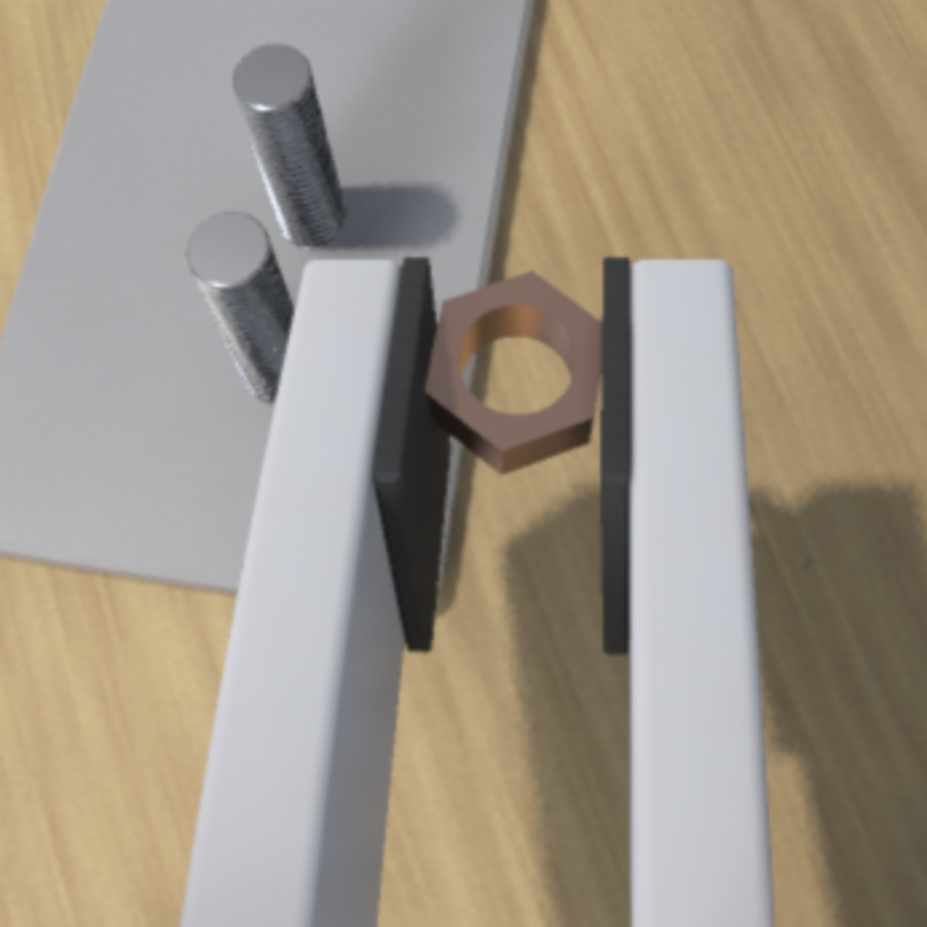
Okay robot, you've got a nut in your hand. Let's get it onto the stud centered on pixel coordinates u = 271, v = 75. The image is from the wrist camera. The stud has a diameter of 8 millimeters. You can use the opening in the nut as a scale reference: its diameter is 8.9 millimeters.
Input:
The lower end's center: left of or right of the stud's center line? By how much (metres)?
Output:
0.0152 m right
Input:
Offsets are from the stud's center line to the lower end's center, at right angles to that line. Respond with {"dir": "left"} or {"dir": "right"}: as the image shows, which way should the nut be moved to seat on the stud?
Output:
{"dir": "left"}
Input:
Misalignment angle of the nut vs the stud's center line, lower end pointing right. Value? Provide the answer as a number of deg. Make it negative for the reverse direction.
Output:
-1
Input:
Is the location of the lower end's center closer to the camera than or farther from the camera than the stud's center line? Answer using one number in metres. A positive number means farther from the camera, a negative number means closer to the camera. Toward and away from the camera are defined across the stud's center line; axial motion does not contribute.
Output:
-0.0399
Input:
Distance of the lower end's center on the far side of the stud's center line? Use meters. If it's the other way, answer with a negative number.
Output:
-0.0399
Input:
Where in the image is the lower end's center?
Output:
[516, 388]
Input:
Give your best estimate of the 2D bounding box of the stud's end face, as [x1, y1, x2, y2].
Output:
[232, 42, 310, 108]
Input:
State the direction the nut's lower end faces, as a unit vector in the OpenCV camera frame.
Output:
[-0.07, 0.41, 0.91]
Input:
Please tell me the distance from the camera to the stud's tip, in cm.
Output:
14.9 cm
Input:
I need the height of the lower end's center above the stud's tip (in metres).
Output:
0.0076
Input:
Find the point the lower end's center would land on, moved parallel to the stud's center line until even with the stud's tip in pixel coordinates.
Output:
[518, 423]
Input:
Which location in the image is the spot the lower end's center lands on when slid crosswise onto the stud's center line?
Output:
[258, 28]
